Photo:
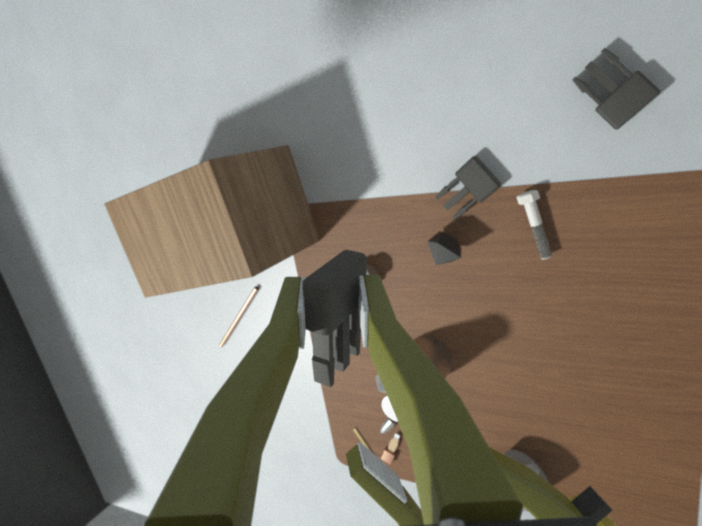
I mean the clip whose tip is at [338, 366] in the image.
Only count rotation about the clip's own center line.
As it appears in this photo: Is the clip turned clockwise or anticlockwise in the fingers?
Clockwise
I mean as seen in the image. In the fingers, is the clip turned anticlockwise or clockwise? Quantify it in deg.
31° clockwise
